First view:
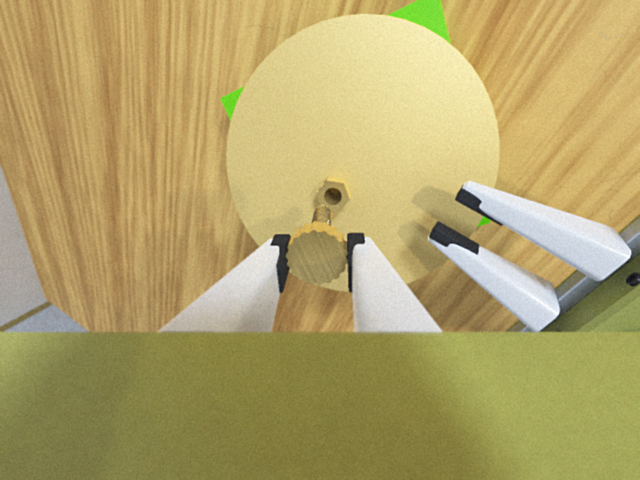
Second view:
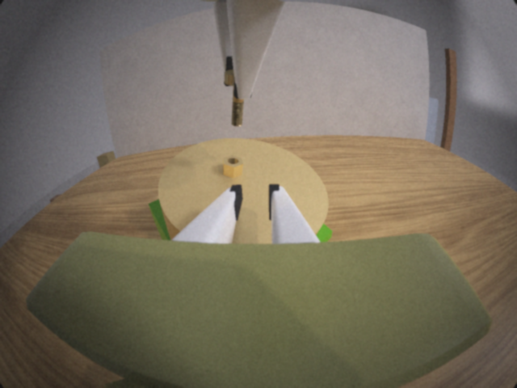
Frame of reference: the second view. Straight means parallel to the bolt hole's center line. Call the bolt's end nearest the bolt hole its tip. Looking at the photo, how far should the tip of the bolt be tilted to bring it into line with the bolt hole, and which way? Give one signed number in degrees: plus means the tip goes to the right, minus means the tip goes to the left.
-3.2°

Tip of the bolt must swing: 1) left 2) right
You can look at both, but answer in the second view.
1

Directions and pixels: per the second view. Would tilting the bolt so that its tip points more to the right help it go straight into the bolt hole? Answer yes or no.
no

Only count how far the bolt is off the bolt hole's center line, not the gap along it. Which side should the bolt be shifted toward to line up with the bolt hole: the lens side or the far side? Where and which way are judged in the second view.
the lens side

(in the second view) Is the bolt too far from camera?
Yes

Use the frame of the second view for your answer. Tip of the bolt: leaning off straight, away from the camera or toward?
Away

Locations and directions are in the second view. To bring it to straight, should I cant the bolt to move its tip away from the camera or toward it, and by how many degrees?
Tip toward the camera, 5.5°

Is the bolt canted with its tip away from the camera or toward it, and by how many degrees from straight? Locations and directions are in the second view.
Tip away from the camera, 5.5°
